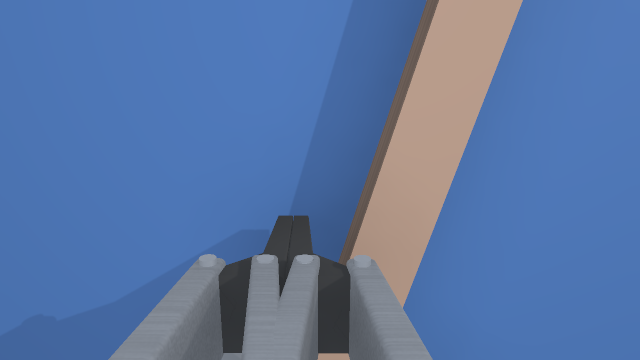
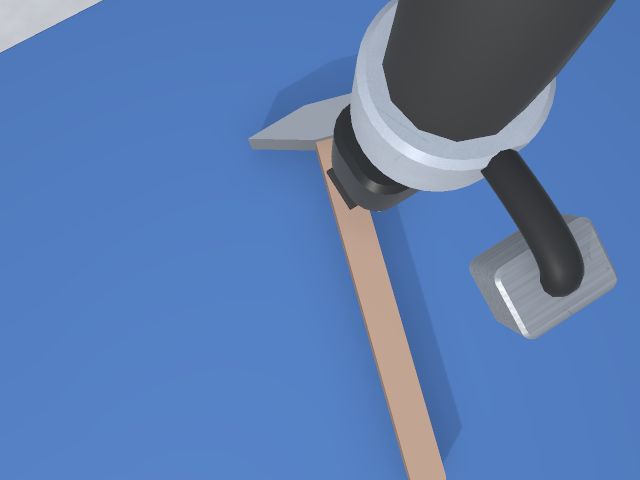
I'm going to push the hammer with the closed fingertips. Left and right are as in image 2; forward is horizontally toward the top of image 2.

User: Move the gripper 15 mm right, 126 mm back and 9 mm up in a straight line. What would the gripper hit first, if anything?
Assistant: The hammer
